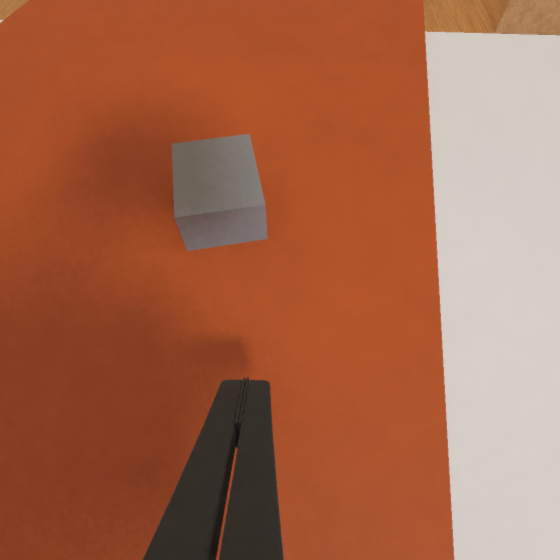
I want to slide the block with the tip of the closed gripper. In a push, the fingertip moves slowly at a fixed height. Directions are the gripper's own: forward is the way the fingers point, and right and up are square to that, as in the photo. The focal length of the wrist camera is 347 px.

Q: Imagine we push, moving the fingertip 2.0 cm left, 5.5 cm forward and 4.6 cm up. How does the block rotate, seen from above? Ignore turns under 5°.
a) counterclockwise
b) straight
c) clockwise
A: c
